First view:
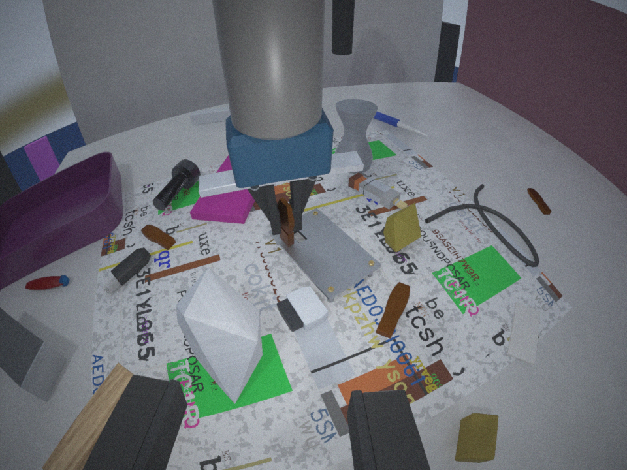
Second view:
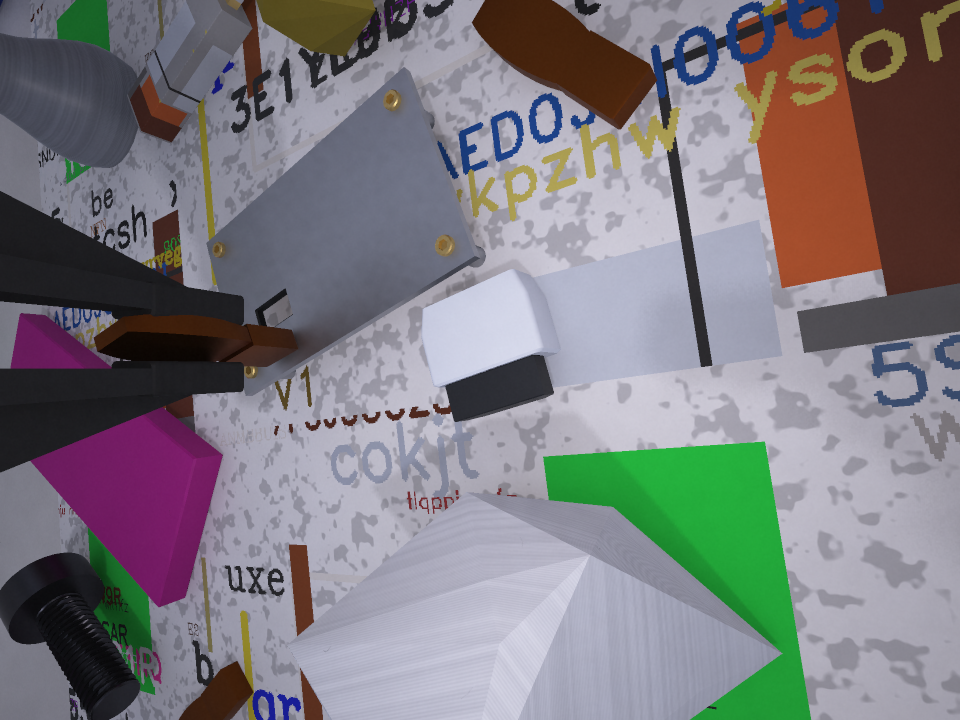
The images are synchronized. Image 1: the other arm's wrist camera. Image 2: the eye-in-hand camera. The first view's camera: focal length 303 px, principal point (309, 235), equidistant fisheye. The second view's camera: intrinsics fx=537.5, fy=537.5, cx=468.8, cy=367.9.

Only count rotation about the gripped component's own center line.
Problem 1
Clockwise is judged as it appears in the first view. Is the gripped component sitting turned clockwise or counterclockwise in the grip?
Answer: counterclockwise

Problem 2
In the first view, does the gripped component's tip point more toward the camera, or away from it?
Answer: away

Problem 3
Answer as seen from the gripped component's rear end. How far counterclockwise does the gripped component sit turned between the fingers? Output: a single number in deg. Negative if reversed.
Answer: +24
